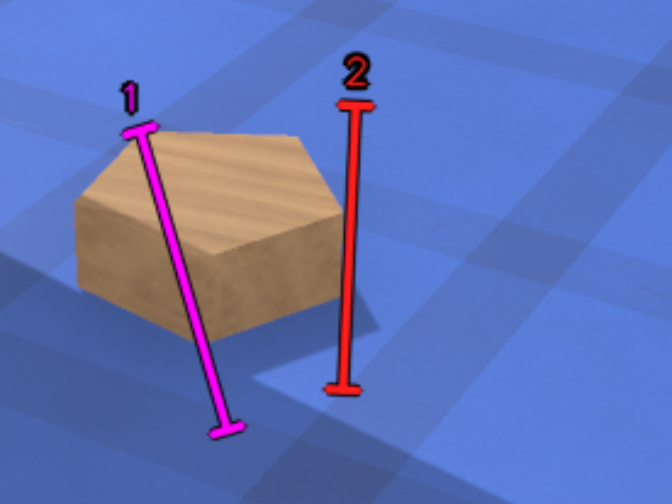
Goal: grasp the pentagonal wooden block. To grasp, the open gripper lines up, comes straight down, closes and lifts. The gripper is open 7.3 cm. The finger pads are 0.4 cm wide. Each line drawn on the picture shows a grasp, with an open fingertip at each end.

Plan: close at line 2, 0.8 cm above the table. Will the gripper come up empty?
Yes.
